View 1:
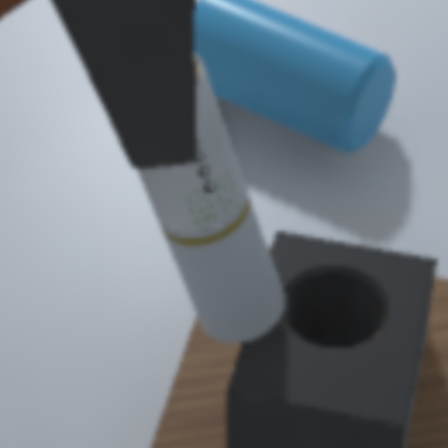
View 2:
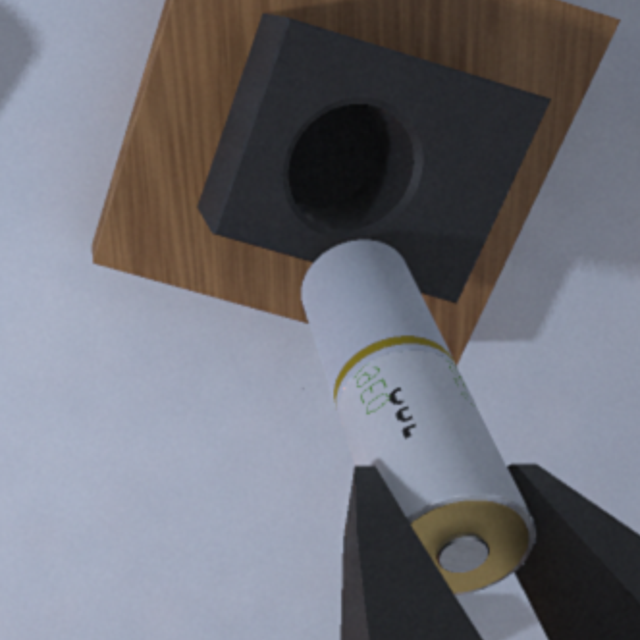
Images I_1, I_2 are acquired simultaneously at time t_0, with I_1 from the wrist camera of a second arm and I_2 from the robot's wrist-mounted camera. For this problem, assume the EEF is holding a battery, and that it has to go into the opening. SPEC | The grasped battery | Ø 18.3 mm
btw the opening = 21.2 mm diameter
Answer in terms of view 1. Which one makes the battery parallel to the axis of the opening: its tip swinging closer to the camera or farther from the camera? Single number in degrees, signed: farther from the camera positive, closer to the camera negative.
-1
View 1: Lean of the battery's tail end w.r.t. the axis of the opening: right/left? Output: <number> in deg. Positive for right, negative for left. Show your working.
Tip at [242, 308]
30 mm back along its center line: [204, 210]
If it were straight, that would be at [244, 206]
The difference has a component of 39.6 px left
At about 5.12 px/mm, that's 39.6 / 5.12 = 7.7 mm
Its tail end leans asin(7.7 / 30) = 15° that way, so its tip points right
=> -15
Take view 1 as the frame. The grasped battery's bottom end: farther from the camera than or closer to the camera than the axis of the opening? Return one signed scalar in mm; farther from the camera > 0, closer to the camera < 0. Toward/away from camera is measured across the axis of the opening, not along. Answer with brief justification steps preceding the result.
View 1: tip at [242, 308], opening at [334, 305]
View 2: tip at [354, 285], opening at [352, 169]
Let g be the gap along the axis, d the offset away from view 1's camera, and s the offset to the right in view 1
s ≈ -19.2 mm
In view 1 it looks -2.1 mm out along the axis: 0.66 g + 0.75 d + 0.03 s = -2.1
In view 2 it looks 11.9 mm out along the axis: 0.3 g - 0.86 d - 0.41 s = 11.9
Solving: g = 2.2 mm, d = -3.9 mm
=> -3.9
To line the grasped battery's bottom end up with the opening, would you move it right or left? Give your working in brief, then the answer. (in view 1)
Tip at [242, 308], opening at [334, 305]
Gap along the axis ≈ 2.3 mm
Pushed straight in, it lands at [242, 316]
Its miss has a component of 91.6 px left
Scale that way ≈ 4.76 px/mm
Offset = 91.6 / 4.76 = 19.2 mm
=> right
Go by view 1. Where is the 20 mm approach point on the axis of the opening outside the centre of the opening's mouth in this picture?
[339, 240]
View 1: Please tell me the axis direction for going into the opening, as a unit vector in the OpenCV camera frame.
[-0.05, 0.77, 0.63]
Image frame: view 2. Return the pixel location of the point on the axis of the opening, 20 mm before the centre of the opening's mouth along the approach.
[385, 191]
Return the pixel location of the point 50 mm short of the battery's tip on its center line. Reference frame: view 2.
[429, 471]
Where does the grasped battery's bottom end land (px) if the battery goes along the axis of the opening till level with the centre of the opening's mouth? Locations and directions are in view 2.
[350, 282]
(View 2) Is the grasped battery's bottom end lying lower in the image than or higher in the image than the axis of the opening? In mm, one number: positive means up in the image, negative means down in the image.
-19.5
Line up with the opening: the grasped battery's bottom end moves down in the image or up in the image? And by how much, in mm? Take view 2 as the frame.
up, 19.5 mm
